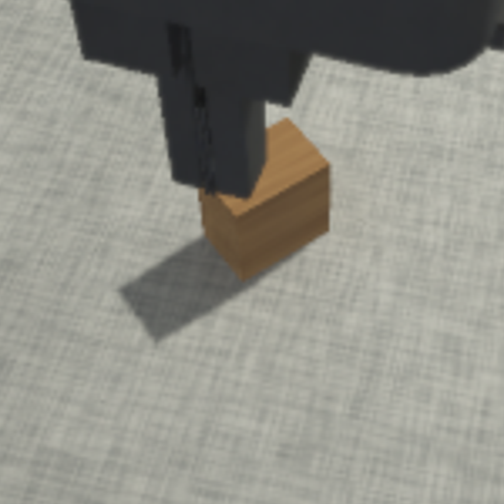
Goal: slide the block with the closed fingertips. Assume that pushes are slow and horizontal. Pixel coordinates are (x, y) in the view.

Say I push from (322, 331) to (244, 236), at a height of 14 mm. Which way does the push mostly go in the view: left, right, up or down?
up

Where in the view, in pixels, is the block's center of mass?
(264, 199)

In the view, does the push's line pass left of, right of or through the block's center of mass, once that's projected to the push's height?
Left of it

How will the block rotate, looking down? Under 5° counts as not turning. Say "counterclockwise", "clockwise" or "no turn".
clockwise
